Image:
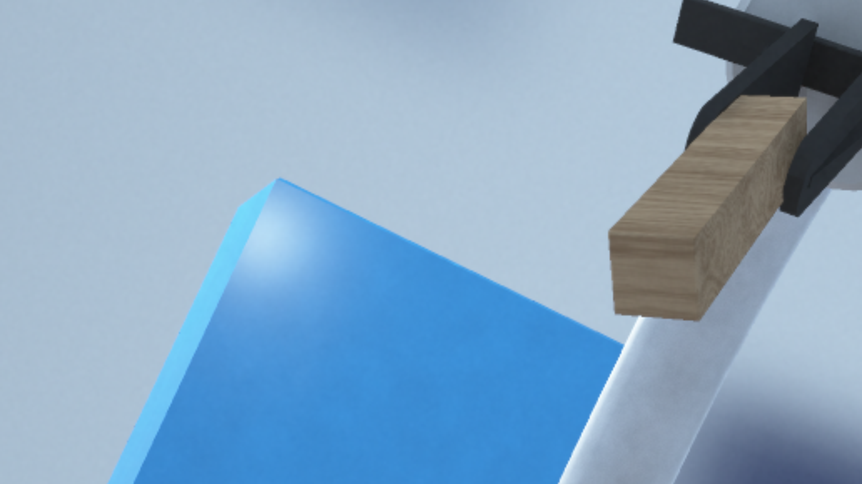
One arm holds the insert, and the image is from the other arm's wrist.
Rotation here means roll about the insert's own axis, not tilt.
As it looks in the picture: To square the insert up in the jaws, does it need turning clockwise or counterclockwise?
Clockwise
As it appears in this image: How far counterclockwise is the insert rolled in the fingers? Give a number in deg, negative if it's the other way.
16
